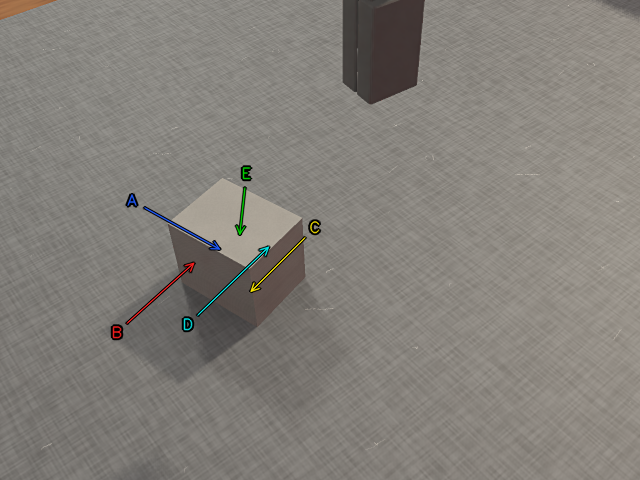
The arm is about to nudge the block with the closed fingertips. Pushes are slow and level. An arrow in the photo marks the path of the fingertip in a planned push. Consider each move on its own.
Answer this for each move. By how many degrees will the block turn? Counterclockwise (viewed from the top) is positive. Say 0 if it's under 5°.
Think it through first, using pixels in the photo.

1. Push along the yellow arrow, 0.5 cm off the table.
Center of mass: [239, 251]
Path: [304, 237] to [251, 291]
Looking along the push, its line passes 1.1 cm left of the center of mass.
Pushing on the left turns it clockwise.
Answer: -44

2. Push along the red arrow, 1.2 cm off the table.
Center of mass: [239, 251]
Path: [127, 323] to [193, 263]
Looking along the push, its line passes 2.2 cm left of the center of mass.
Pushing on the left turns it clockwise.
Answer: -26
